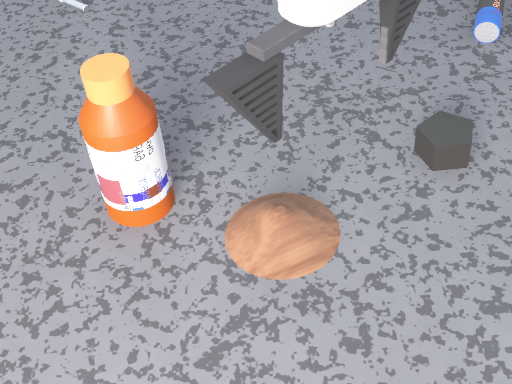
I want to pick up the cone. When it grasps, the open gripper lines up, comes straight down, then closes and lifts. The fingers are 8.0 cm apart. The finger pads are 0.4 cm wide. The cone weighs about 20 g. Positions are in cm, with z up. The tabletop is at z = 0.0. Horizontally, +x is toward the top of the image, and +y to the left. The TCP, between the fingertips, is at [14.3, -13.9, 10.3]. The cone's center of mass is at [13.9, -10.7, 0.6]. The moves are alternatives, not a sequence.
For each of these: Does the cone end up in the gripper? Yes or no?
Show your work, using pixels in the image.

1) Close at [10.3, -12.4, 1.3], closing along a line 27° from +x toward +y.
Open fingertips: [279, 219] and [349, 312]
Their height above the table: 1.3 cm
Way in: a finger hits the cone at [279, 207].
Answer: No

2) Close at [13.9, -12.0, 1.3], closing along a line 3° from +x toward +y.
Open fingertips: [296, 173] and [310, 268]
Their height above the table: 1.3 cm
Way in: clear.
The fingers overlap it by 0.4 cm from their tips.
They meet a corner or a slope.
That's too steep for friction to hold.
Answer: No
